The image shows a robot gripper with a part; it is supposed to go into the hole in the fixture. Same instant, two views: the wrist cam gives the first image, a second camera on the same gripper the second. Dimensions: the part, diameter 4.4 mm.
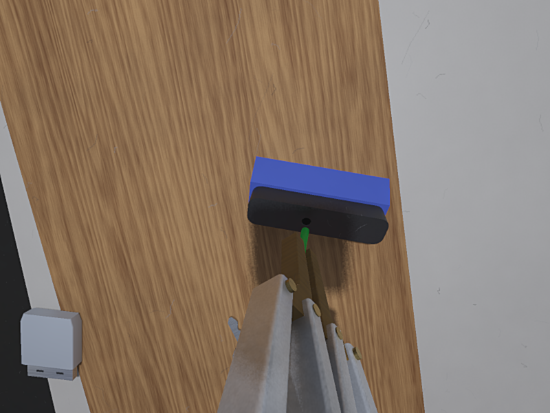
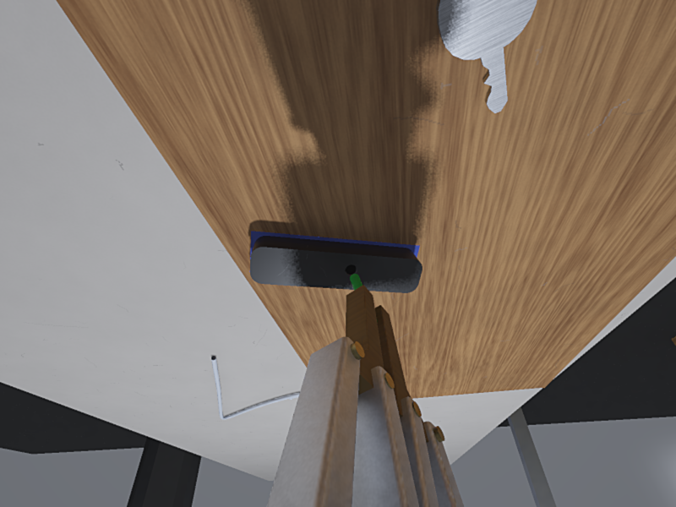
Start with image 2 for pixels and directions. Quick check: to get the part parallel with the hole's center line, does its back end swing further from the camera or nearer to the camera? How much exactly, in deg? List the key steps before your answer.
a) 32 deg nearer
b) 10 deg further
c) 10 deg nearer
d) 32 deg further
If it were straight, the part would be seen about 30° from end-on
It's seen about 40° from end-on
Its back end leans 40 - 30 = 10° further from the camera, so its tip points nearer to the camera
Final answer: c

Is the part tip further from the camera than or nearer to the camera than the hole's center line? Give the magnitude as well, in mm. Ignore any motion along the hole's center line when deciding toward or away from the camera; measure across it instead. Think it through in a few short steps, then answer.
Image 2: tip at [354, 277], hole at [351, 270]
Image 1: tip at [305, 230], hole at [306, 221]
Let g be the gap along the axis, d the offset away from image 2's camera, and s the offset to the right in image 2
s ≈ 0.5 mm
In image 2 it looks 3.9 mm out along the axis: 0.48 g + 0.88 d = 3.9
In image 1 it looks 5.2 mm out along the axis: 0.6 g - 0.78 d + 0.18 s = 5.2
Solving: g = 8.4 mm, d = -0.1 mm
Final answer: nearer, 0.1 mm

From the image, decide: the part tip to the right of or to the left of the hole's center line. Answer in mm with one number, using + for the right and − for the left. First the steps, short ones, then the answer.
Tip at [354, 277], hole at [351, 270]
Gap along the axis ≈ 8.3 mm
Pushed straight in, it lands at [351, 269]
Its miss has a component of 1.1 px to the right
Scale that way ≈ 2.01 px/mm
Offset = 1.1 / 2.01 = 0.5 mm
Final answer: 0.5
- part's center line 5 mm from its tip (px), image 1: [304, 234]
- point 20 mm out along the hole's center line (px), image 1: [306, 243]
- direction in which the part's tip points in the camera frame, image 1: [0.20, -0.41, 0.89]
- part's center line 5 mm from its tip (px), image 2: [357, 284]
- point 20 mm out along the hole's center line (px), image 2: [357, 291]
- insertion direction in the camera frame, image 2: [-0.10, -0.42, 0.90]
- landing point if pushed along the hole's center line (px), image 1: [305, 222]

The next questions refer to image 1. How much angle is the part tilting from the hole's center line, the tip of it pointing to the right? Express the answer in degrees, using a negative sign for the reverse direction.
5

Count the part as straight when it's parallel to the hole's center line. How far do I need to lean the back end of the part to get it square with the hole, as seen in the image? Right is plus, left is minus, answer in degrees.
5°
